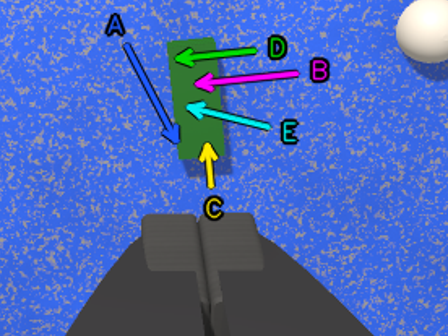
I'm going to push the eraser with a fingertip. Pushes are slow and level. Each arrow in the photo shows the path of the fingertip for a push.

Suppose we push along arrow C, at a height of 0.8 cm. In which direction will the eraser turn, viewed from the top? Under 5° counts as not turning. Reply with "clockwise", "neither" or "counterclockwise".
neither
